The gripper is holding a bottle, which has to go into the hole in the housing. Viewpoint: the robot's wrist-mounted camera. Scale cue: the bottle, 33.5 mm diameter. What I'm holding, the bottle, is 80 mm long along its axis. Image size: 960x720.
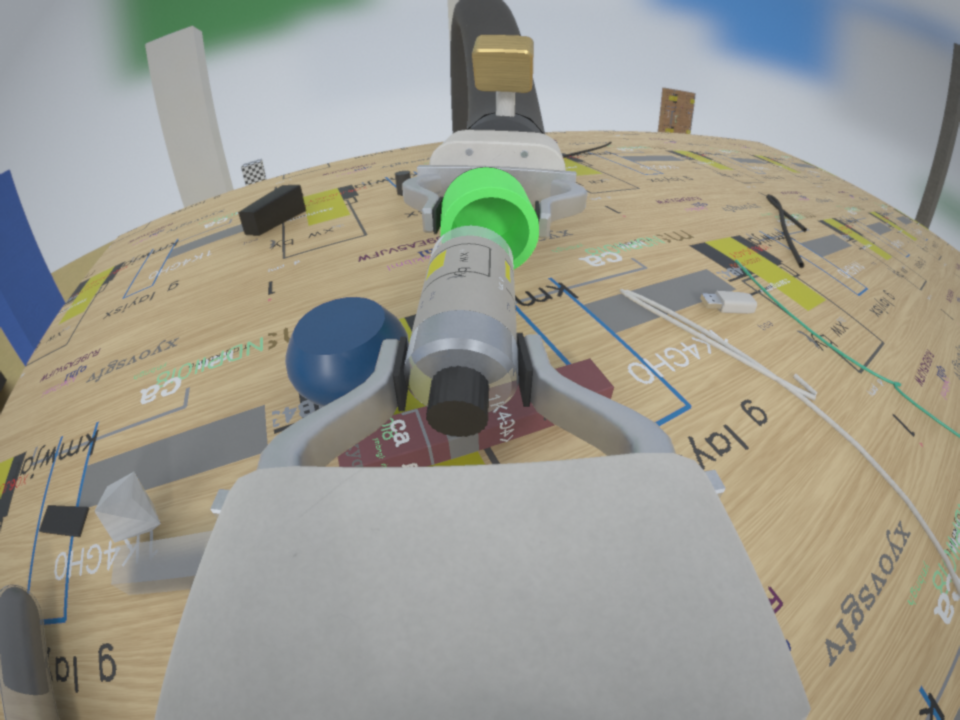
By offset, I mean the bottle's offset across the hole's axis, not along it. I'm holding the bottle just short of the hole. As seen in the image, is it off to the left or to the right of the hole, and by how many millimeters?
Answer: To the left, 9.3 mm

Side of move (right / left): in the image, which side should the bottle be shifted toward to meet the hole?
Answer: Right

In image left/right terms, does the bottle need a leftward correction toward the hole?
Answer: No

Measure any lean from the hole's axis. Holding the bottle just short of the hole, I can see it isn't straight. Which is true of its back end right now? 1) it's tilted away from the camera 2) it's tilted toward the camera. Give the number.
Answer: 1

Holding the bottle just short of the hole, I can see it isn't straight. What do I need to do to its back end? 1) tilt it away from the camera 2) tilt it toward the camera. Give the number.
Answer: 2

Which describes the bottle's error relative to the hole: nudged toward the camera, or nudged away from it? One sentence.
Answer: It's nudged away from the camera.

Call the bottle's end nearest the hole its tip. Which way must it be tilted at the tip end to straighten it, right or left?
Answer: left

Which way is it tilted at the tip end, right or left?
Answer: right

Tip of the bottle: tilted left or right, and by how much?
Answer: Right by 6°
